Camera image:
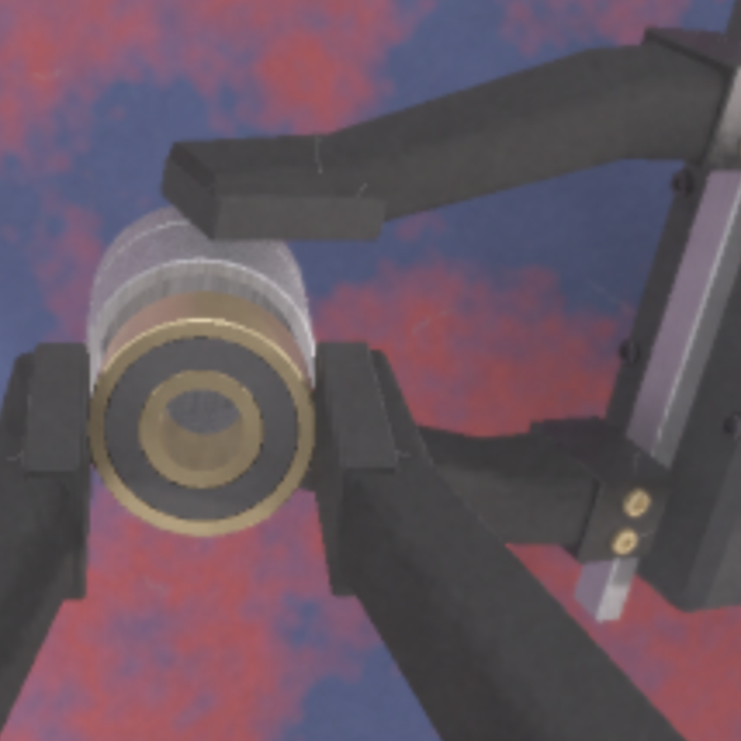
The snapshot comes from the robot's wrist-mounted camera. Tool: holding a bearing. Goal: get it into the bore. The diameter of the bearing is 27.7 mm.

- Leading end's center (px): (204, 395)
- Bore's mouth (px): (199, 368)
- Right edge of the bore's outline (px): (300, 365)
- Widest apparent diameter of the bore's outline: 201 px
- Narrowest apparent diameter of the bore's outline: 181 px
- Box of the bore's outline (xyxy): [98, 274, 300, 456]
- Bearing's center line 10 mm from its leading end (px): (202, 420)
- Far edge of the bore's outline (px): (202, 456)
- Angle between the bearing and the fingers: 14 degrees
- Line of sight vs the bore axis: 25 degrees
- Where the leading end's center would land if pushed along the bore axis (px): (202, 342)
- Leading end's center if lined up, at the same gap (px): (201, 422)
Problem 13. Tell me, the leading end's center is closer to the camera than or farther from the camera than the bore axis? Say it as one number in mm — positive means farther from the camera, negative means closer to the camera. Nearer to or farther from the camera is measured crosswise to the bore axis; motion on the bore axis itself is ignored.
-3.9
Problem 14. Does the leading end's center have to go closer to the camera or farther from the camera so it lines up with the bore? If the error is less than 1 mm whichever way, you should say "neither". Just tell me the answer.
Farther
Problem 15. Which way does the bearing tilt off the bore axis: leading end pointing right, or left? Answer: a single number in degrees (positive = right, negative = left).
2
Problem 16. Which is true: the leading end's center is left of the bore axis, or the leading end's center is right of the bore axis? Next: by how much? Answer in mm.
Right, 0.5 mm
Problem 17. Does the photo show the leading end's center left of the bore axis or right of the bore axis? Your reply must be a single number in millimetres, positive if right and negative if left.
0.5
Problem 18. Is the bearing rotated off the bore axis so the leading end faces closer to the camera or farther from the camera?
Farther
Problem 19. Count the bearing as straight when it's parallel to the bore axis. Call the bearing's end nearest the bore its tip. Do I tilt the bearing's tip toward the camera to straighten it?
Yes.
